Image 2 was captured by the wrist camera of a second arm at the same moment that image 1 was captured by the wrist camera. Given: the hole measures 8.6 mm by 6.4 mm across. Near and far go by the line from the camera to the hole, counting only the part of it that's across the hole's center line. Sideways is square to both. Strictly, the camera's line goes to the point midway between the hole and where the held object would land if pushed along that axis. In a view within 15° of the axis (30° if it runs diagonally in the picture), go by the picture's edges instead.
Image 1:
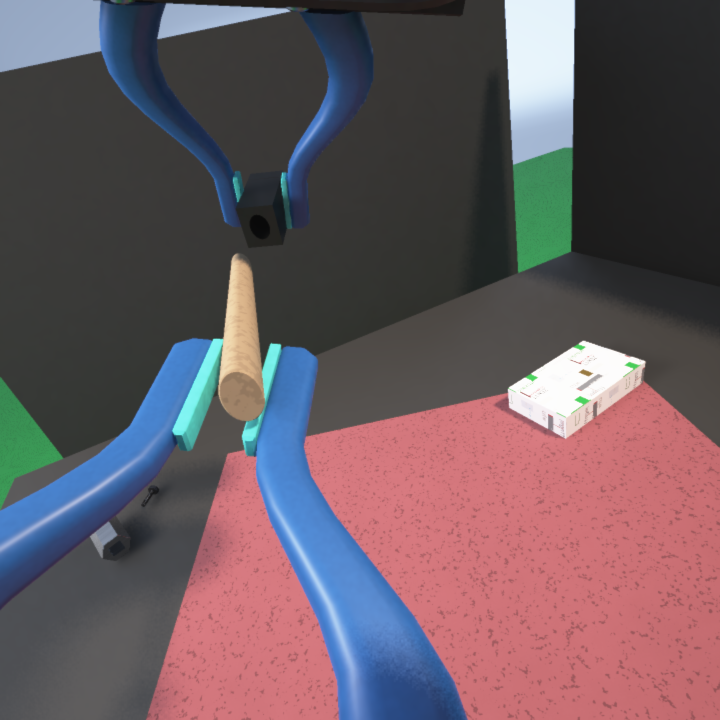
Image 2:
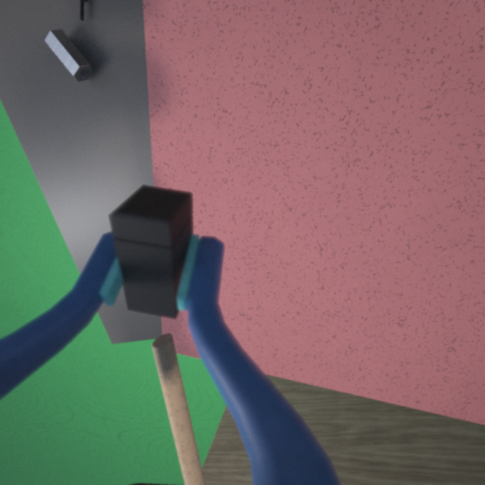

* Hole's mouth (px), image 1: (259, 227)
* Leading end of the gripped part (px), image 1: (241, 266)
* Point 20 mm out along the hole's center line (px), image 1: (248, 262)
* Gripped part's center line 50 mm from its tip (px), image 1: (241, 320)
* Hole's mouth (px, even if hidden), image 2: (163, 293)
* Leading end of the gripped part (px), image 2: (162, 340)
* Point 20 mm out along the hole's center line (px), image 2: (168, 343)
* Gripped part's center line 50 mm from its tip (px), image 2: (193, 475)
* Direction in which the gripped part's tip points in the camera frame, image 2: [-0.15, -0.97, -0.21]
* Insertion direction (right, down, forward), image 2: [0.08, -0.82, -0.57]
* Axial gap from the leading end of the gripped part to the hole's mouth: 20.3 mm
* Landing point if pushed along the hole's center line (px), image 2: (156, 290)
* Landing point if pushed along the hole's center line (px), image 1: (254, 230)

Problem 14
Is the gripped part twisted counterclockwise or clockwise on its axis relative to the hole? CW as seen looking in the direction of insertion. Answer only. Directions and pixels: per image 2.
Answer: Counterclockwise

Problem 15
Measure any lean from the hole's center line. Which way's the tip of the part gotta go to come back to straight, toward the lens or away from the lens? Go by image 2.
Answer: Toward

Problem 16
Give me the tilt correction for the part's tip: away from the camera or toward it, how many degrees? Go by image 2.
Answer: Toward the camera, 25°

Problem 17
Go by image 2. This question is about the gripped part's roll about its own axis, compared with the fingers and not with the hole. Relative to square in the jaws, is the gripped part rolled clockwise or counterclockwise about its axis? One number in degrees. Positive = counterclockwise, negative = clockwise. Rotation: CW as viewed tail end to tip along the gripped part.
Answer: 20

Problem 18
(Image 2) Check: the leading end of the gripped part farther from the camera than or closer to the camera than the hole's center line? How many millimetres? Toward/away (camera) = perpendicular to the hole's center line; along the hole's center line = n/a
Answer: Farther, 1.7 mm

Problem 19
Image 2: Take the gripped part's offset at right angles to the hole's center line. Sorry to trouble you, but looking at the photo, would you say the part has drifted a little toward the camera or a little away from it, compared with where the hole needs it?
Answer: away

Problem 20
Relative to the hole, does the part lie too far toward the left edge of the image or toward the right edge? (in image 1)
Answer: It lies too far toward the left edge.

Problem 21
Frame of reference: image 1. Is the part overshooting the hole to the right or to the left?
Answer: left

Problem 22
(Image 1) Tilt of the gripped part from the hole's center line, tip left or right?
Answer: Left

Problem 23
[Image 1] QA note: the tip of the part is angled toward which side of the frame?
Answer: Left

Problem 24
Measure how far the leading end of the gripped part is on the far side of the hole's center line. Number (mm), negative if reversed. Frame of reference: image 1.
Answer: 1.8

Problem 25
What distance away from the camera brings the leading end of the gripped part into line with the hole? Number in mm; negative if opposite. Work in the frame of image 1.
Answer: -1.8
